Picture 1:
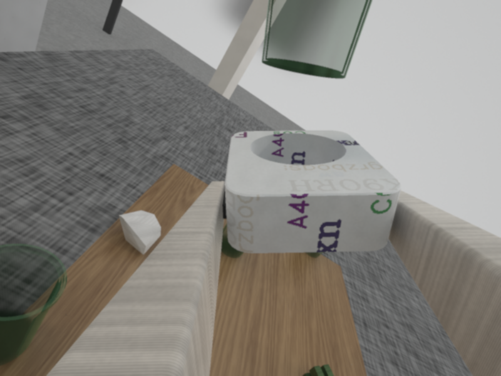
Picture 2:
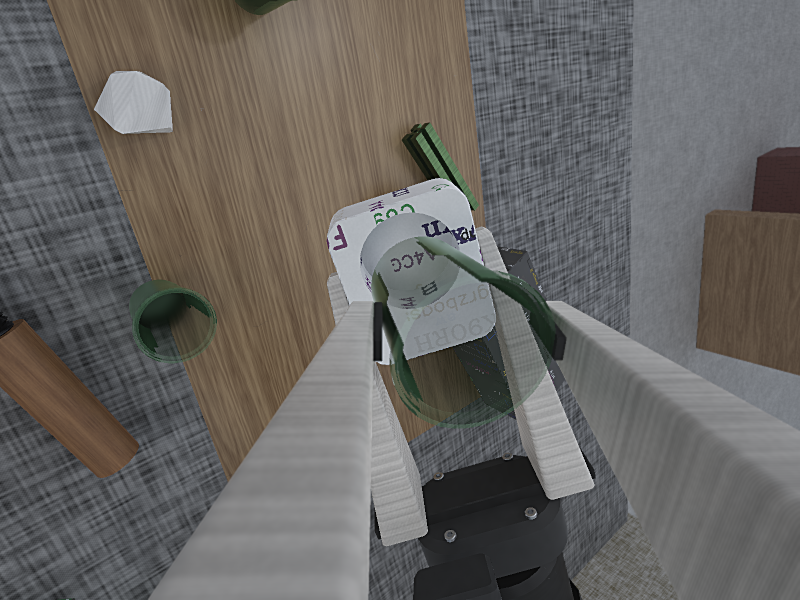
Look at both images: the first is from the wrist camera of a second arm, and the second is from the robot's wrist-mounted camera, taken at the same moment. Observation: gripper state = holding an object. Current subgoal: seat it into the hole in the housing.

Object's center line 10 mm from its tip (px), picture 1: (311, 33)
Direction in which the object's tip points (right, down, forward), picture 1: [-0.15, 0.86, 0.48]
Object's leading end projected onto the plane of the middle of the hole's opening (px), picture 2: (410, 256)

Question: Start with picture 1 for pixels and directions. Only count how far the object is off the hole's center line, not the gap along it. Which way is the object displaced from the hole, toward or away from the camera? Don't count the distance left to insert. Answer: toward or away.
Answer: away
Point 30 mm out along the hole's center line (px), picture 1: (303, 51)
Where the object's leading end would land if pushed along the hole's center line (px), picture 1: (297, 144)
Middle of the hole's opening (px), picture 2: (410, 262)
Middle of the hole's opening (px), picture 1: (297, 146)
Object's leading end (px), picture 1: (303, 69)
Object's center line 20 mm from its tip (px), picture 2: (442, 313)
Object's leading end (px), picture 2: (419, 284)

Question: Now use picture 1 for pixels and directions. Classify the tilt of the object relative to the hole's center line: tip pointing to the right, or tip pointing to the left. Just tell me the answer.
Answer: Left
